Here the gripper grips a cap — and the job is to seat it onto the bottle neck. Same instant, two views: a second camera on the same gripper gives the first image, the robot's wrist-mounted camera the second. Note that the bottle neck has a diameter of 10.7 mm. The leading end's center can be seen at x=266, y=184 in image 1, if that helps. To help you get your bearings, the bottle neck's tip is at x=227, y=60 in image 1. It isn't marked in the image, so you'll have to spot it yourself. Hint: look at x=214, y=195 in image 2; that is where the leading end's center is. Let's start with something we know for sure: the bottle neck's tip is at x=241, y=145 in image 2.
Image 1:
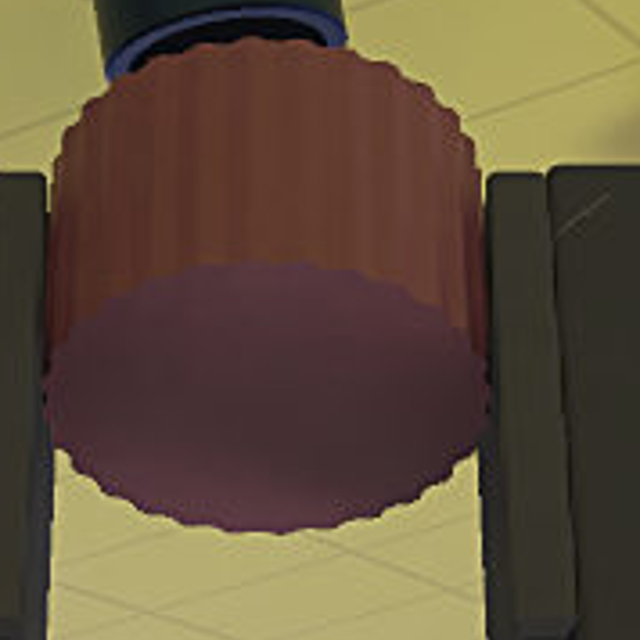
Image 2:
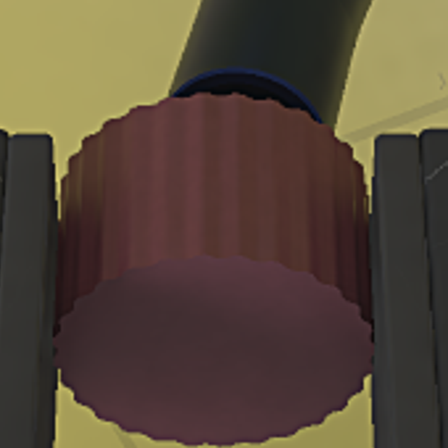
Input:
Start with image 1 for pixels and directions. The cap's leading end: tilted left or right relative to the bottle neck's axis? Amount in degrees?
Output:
right, 7.4°
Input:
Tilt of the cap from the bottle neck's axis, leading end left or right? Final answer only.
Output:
right
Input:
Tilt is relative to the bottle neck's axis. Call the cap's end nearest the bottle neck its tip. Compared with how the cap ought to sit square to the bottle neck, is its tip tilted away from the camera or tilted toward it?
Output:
Away from the camera
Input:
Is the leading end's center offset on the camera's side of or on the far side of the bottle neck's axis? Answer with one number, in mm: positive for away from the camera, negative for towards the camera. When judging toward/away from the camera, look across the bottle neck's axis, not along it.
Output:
0.0
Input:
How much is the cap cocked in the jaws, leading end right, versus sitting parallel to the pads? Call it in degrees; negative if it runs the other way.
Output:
0.0
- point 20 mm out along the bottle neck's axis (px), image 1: x=302, y=503
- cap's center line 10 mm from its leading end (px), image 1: x=266, y=371
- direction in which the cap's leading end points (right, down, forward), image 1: [0.00, -0.73, 0.68]
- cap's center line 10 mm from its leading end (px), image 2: x=214, y=331
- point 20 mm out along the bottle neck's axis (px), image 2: x=187, y=328
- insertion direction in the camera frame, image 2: [0.16, -0.46, 0.87]
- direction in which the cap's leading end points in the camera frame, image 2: [0.00, -0.73, 0.68]
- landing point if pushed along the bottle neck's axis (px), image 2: x=229, y=145
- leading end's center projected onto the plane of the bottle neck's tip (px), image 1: x=244, y=57
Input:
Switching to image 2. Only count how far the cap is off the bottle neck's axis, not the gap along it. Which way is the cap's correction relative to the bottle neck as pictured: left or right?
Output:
Right
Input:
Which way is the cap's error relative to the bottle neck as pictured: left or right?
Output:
Left
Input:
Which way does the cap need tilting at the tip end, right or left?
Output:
Right
